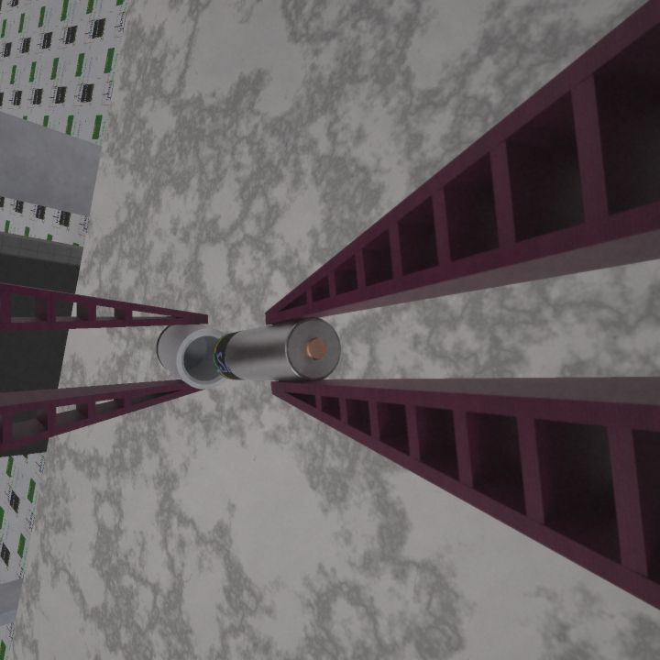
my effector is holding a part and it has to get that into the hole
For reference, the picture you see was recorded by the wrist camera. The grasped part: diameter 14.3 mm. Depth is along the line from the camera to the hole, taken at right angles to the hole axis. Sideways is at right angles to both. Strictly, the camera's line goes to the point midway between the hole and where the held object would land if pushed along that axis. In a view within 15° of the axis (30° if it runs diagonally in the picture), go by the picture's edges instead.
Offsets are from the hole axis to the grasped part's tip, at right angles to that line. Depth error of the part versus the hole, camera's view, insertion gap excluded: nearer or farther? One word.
farther
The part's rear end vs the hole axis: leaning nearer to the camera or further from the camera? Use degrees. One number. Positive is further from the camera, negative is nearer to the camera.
-5
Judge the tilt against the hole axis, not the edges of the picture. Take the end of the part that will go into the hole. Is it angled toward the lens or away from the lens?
Away from the lens
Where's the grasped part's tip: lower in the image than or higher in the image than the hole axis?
higher
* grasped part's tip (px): (234, 356)
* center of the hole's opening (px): (207, 358)
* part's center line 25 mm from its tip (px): (268, 353)
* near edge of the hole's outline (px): (187, 349)
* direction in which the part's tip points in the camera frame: [-0.51, 0.07, 0.86]
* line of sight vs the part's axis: 21°
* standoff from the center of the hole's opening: 12.2 mm
